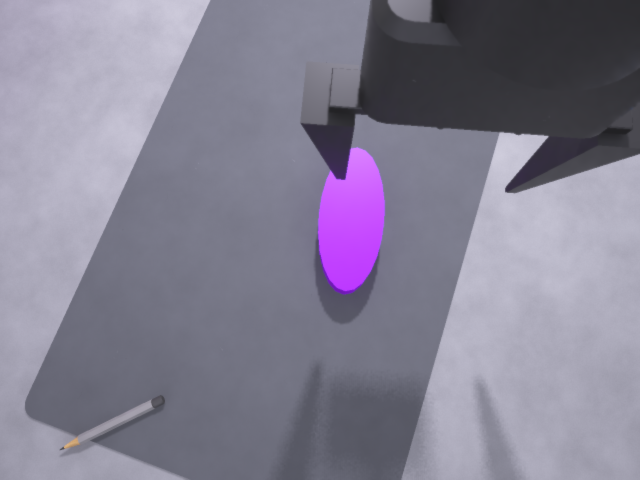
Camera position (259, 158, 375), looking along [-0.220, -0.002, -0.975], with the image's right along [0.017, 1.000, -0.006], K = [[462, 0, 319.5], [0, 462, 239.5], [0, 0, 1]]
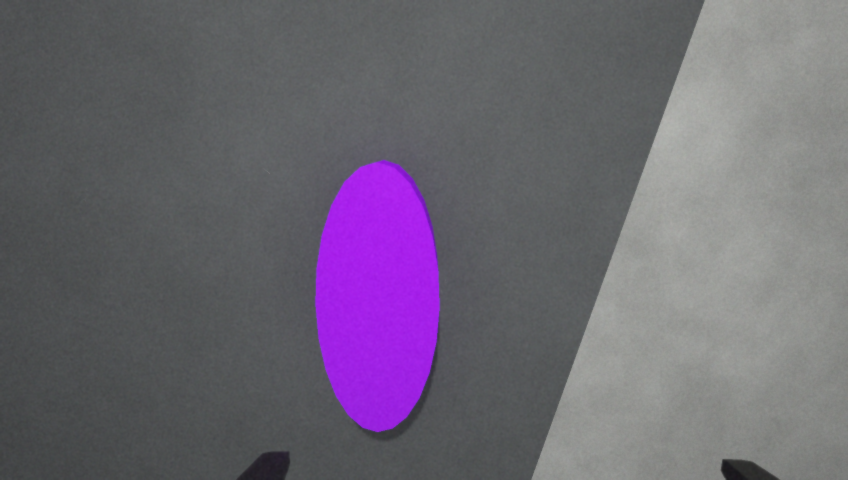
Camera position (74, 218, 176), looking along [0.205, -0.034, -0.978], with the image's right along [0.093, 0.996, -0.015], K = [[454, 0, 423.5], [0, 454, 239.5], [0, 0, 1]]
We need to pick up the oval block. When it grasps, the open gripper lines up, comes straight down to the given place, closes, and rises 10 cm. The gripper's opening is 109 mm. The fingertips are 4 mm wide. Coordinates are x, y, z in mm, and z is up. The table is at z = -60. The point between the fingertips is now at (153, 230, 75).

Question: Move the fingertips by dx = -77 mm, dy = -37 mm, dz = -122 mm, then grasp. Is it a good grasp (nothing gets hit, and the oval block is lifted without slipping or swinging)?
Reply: No.

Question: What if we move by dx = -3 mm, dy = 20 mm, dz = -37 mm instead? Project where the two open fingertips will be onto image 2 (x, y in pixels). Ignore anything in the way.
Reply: (380, 368) and (712, 373)
